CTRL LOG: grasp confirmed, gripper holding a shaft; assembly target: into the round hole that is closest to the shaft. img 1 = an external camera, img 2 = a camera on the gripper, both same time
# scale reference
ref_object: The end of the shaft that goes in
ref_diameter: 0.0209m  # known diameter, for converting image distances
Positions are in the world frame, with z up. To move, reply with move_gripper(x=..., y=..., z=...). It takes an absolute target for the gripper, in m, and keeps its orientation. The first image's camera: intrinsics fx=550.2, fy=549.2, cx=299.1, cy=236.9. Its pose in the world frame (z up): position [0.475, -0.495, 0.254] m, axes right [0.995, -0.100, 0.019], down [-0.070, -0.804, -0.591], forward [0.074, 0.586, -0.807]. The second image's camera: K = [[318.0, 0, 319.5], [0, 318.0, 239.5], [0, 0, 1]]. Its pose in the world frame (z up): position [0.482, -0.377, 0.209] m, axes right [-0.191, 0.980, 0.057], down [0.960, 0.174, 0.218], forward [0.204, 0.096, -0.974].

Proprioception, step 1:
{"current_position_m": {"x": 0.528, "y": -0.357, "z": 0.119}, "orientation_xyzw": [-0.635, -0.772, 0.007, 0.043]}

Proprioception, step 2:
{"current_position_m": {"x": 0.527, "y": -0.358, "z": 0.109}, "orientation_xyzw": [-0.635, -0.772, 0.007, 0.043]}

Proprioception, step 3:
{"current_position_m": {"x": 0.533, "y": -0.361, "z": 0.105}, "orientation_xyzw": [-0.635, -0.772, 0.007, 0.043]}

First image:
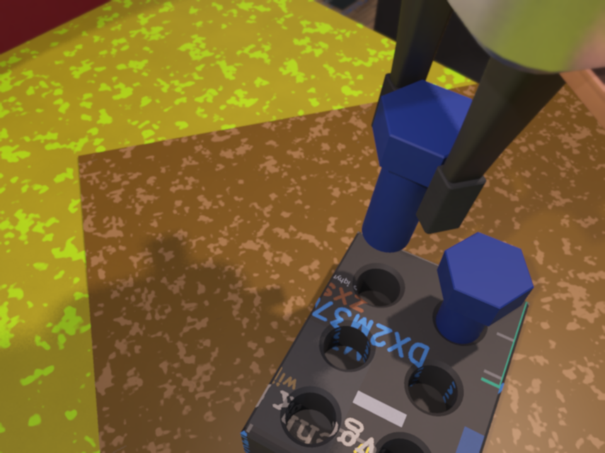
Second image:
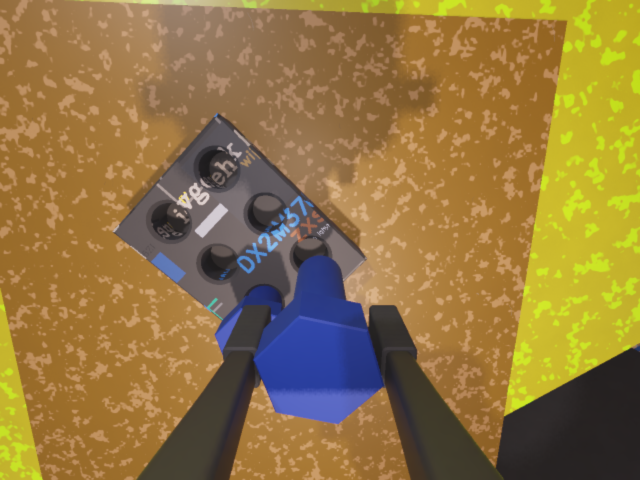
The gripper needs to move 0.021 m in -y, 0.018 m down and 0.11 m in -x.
move_gripper(x=0.423, y=-0.382, z=0.087)
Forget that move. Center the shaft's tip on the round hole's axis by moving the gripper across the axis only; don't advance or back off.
move_gripper(x=0.535, y=-0.364, z=0.105)
